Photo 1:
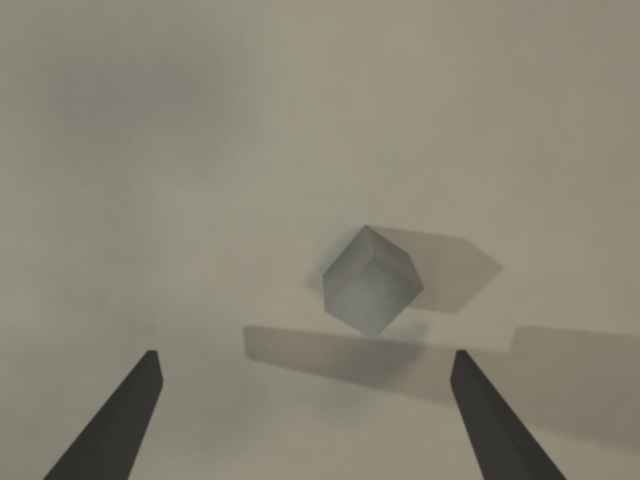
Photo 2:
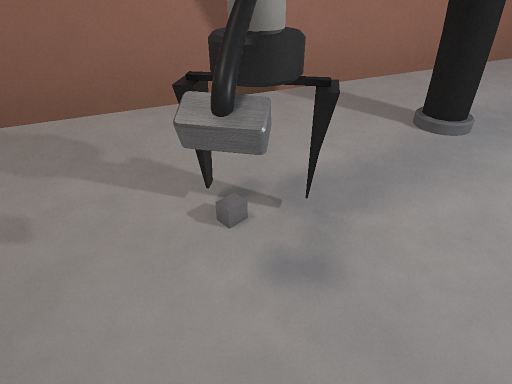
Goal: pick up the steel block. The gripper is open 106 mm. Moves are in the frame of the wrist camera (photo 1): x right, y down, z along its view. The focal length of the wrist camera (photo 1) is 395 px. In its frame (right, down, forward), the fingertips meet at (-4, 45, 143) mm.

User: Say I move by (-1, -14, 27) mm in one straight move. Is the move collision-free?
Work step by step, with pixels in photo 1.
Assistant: Path of the gripper's tip: (308, 365) to (308, 313)
Height above the table: 19 mm to -11 mm
After 20 mm, a finger hits the table at (169, 315).
Answer: No.

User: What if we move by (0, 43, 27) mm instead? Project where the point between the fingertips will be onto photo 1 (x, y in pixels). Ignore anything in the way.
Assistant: (310, 445)
